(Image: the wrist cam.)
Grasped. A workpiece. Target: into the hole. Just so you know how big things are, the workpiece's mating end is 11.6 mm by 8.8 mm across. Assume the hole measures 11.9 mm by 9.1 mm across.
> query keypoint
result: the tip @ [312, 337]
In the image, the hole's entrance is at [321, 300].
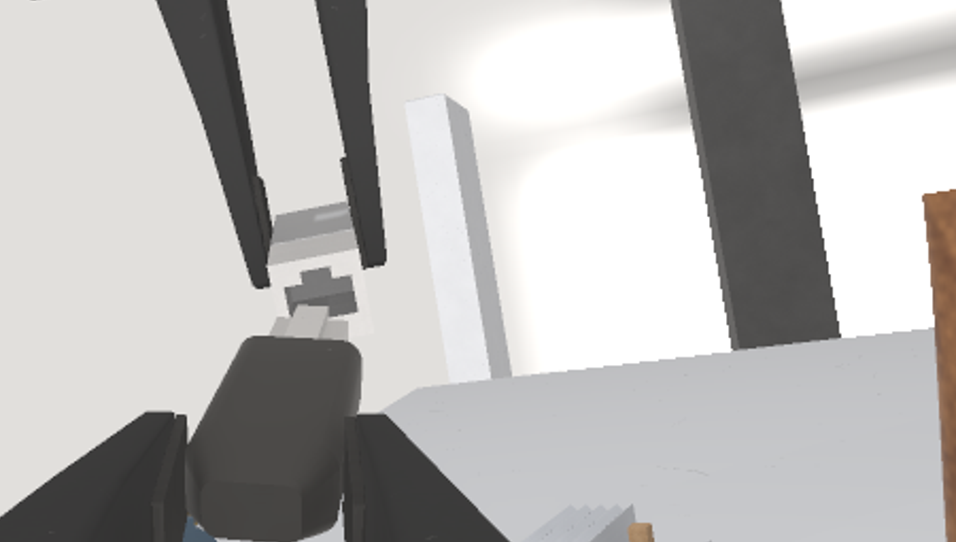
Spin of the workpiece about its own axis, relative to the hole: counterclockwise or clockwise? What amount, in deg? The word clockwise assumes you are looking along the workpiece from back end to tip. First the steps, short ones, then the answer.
Across its tip, its midline runs from [277, 335] to [348, 339]
Matched to the hole, that would run from [278, 342] to [347, 332]
So it's rolled about 12° clockwise
So: 12° clockwise
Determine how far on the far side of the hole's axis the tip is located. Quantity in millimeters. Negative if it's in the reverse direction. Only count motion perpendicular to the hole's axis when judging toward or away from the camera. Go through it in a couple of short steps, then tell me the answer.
Tip at [312, 337], hole at [321, 300]
Gap along the axis ≈ 12.1 mm
Pushed straight in, it lands at [312, 316]
Its miss has a component of 16.1 px away from the camera
Scale that way ≈ 5.55 px/mm
Offset = 16.1 / 5.55 = 2.9 mm
So: 2.9
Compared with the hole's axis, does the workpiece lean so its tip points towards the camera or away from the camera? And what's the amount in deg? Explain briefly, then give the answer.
Tip at [312, 337]
50 mm back along its center line: [258, 491]
If it were straight, that would be at [315, 469]
The difference has a component of 21.9 px away from the camera
At about 8.11 px/mm, that's 21.9 / 8.11 = 2.7 mm
Its back end leans asin(2.7 / 50) = 3° that way, so its tip points towards the camera
So: 3° towards
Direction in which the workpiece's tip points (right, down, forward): [0.15, -0.28, 0.95]
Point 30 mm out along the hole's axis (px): [323, 355]
